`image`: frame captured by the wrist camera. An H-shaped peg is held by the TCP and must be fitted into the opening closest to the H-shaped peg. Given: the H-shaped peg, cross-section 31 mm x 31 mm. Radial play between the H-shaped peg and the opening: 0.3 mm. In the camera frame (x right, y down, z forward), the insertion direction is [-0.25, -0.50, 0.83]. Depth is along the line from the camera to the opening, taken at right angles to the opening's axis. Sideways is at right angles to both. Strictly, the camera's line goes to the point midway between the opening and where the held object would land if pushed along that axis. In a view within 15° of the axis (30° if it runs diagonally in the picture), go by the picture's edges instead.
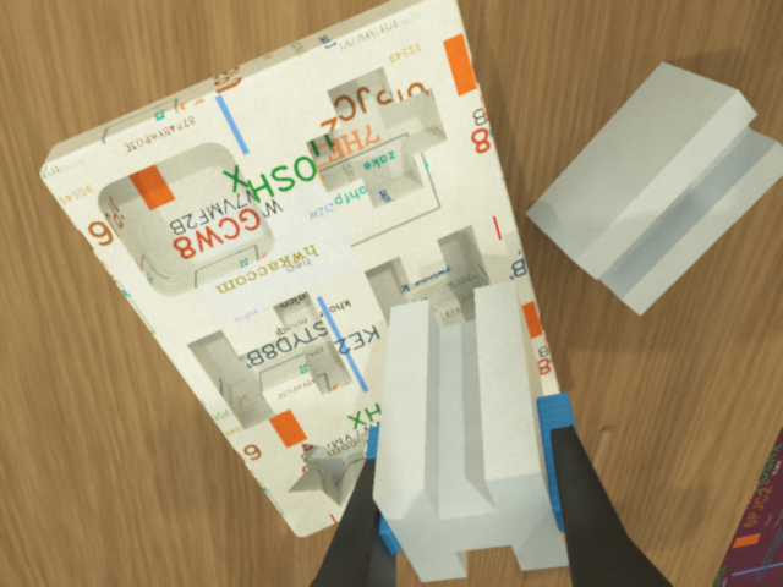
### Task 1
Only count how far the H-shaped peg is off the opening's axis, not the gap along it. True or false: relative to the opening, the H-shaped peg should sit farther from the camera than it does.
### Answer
False
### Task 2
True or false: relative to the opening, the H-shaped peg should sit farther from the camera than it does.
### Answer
False
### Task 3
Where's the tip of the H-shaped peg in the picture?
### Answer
(467, 339)
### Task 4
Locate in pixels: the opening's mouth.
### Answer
(434, 293)
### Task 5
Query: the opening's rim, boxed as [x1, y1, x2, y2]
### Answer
[368, 225, 496, 354]
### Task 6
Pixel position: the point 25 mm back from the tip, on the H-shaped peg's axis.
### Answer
(470, 413)
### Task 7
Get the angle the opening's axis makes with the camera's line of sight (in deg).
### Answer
36
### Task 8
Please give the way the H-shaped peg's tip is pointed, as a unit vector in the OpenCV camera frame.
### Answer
[0.06, -0.62, 0.78]
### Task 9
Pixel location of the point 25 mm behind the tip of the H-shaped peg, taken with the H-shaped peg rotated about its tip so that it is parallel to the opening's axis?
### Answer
(505, 401)
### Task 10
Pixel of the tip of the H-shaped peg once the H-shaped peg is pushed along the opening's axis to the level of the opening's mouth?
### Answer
(442, 298)
